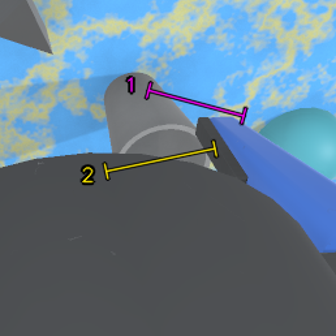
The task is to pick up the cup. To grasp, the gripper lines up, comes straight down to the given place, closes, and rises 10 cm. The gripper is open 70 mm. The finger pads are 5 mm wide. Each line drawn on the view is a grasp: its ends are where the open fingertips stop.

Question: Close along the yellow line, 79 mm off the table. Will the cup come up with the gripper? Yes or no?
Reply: Yes
